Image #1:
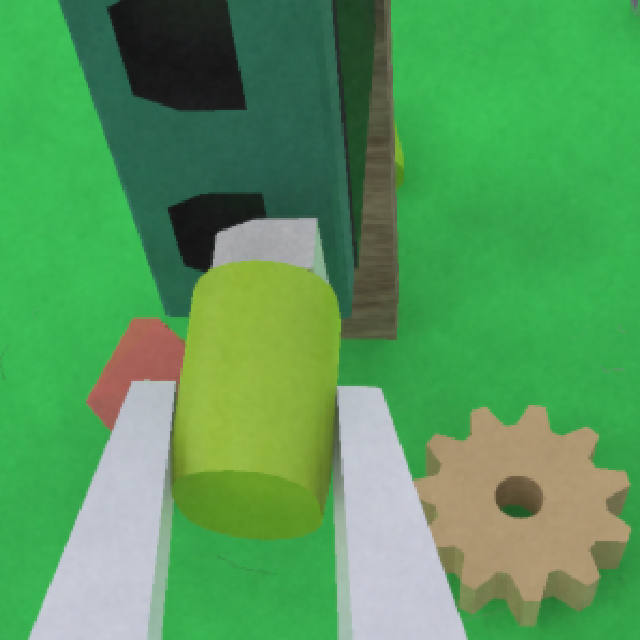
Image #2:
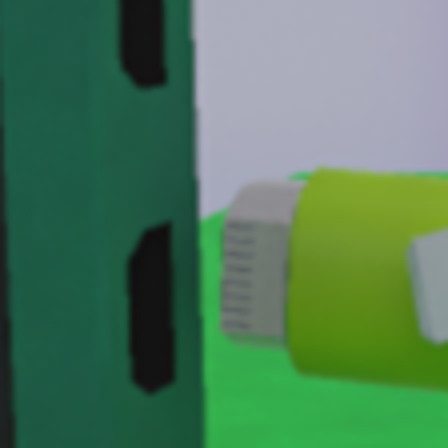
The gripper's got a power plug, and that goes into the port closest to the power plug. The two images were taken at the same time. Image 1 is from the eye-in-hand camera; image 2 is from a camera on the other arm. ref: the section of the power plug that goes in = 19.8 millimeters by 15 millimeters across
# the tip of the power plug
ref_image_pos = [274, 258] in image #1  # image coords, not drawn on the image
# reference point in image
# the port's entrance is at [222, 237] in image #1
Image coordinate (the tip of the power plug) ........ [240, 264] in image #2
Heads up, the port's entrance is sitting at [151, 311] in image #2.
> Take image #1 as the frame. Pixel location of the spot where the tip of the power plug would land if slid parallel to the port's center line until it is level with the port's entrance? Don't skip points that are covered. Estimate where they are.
[279, 218]

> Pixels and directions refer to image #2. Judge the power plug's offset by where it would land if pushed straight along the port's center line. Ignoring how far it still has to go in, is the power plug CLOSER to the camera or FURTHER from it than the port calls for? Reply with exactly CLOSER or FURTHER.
FURTHER

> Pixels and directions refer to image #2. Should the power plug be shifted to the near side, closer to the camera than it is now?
Yes

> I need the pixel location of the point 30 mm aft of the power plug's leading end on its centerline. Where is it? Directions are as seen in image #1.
[255, 439]

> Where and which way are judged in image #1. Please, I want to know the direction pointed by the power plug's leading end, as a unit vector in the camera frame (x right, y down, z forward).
[0.09, -0.88, 0.47]

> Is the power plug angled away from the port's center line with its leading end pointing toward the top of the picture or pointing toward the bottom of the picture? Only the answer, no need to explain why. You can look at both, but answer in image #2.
Up

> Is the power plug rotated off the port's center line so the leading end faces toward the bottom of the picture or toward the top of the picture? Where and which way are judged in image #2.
Up

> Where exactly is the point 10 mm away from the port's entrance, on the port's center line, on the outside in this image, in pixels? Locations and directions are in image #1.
[214, 287]

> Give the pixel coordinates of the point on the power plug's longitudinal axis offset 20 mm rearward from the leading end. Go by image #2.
[397, 280]

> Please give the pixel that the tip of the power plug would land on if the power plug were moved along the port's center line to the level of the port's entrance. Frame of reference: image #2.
[178, 262]

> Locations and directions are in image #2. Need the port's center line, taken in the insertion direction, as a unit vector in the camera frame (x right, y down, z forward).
[-0.98, -0.02, 0.22]

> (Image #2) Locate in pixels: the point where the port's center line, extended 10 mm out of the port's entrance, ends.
[231, 313]

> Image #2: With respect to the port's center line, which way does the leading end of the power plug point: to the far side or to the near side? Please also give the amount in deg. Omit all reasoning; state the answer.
Near side, 1°
